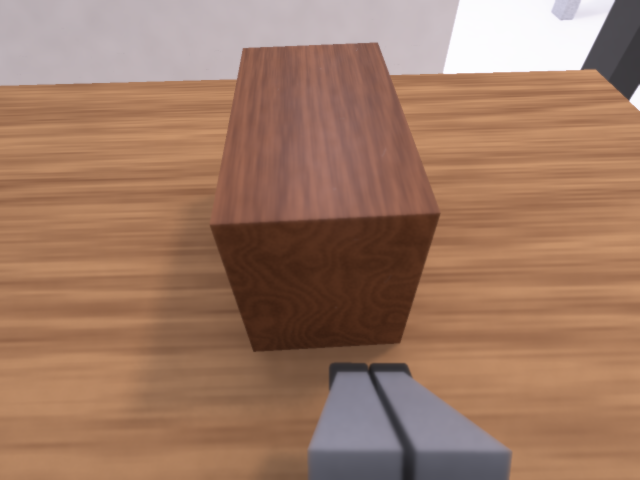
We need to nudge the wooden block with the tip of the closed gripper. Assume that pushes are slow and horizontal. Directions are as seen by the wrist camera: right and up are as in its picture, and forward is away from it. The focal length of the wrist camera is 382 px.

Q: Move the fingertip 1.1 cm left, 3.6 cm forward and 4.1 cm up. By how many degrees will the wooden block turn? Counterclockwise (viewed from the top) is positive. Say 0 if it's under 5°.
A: 0
